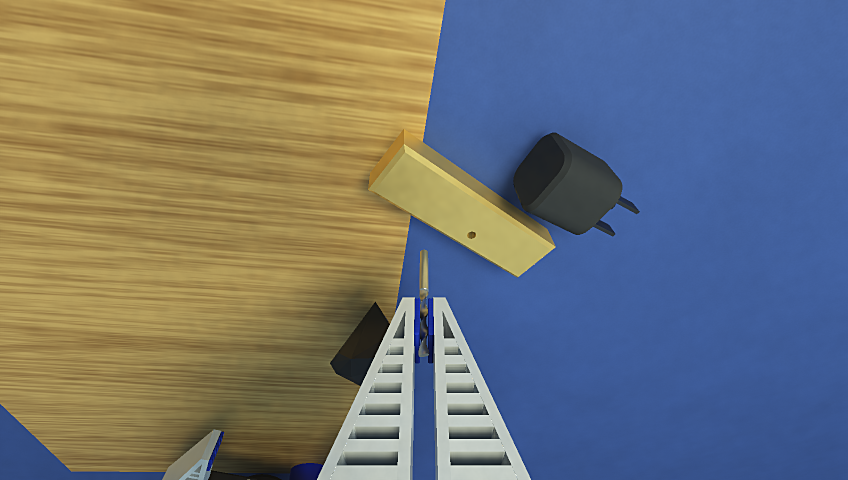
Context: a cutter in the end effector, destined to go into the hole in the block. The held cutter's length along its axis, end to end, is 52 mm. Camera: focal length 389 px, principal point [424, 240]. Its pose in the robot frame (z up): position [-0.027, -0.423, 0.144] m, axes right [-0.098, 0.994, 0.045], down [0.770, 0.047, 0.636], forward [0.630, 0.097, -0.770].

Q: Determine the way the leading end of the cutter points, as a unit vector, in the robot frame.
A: [0.01, 0.05, -1.00]

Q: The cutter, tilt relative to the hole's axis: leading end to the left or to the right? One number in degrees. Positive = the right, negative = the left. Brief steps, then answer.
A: Leading end at [424, 252]
50 mm back along its center line: [423, 351]
If it were straight, that would be at [430, 352]
The difference has a component of 6.4 px to the left
At about 3.03 px/mm, that's 6.4 / 3.03 = 2.1 mm
Its tail end leans asin(2.1 / 50) = 2° that way, so its leading end points to the right
=> 2

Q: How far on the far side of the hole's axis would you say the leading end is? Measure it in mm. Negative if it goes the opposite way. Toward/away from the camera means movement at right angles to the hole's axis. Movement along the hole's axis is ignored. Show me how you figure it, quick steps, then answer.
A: Leading end at [424, 252], hole at [471, 235]
Gap along the axis ≈ 4.2 mm
Pushed straight in, it lands at [423, 245]
Its miss has a component of 3.8 px further from the camera
Scale that way ≈ 1.76 px/mm
Offset = 3.8 / 1.76 = 2.2 mm
=> 2.2

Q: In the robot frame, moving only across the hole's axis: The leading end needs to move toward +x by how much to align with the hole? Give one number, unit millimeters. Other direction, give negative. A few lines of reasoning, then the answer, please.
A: Move to the right ≈ 21.2 mm, along [-0.24, 0.97, 0.00]
Move further from the camera ≈ -2.2 mm, along [0.97, 0.24, 0.00]
x: 21.2 × -0.24 + -2.2 × 0.97 = -7.2 mm
=> -7.2

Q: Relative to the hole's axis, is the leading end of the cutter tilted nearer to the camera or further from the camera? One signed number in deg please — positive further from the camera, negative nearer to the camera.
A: 1
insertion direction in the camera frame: [-0.04, -0.64, 0.77]
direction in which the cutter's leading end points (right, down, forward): [0.00, -0.62, 0.78]
